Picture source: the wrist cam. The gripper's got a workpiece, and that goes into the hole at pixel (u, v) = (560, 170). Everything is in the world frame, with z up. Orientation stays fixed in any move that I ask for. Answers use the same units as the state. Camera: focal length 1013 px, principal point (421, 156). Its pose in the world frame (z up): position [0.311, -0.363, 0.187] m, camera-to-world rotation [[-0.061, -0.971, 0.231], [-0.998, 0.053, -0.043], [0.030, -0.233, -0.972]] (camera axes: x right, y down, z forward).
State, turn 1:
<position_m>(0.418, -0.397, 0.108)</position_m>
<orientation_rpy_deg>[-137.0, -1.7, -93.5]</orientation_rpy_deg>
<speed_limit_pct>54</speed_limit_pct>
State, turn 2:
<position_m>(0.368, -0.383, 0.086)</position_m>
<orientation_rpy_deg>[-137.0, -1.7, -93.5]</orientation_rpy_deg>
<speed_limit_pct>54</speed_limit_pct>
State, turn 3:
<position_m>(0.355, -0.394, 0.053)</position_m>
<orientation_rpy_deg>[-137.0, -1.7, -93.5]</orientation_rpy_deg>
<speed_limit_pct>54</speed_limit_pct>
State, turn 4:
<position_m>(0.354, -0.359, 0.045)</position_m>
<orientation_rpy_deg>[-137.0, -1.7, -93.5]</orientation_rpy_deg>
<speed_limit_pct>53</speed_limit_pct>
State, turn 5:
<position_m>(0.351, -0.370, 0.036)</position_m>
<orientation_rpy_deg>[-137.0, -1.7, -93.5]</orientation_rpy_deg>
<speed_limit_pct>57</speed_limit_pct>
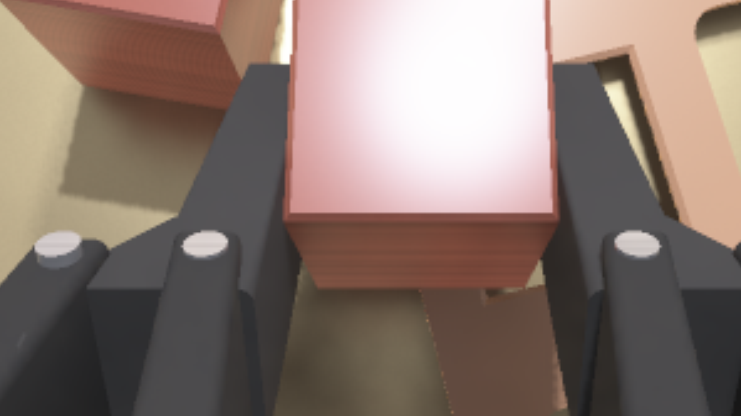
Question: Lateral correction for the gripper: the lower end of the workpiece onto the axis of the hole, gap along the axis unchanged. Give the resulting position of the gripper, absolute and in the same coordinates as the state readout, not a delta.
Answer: (0.355, -0.396, 0.036)
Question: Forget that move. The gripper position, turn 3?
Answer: (0.355, -0.394, 0.053)
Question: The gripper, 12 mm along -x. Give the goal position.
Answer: (0.339, -0.370, 0.036)
